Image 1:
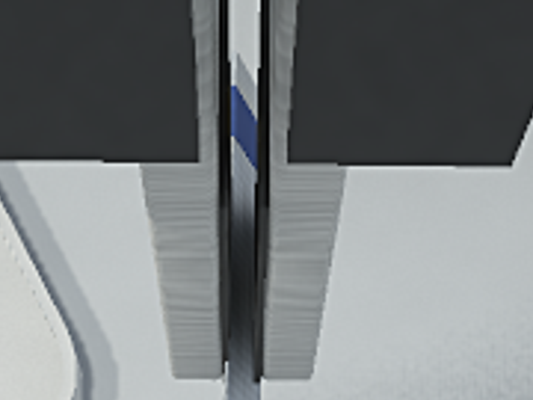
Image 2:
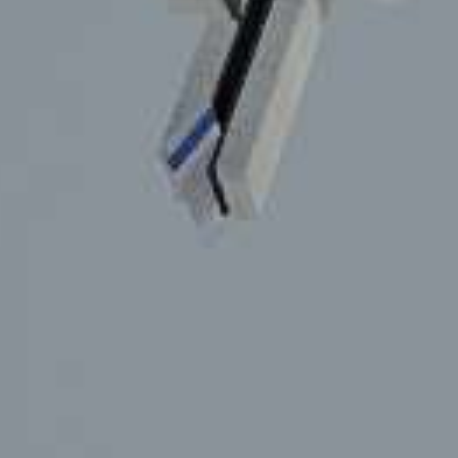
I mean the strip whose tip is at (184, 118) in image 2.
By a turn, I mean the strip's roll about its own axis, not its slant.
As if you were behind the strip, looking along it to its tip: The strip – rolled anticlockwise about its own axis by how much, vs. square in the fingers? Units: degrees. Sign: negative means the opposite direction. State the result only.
18

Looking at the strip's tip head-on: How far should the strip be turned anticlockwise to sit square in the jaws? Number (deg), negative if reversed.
18
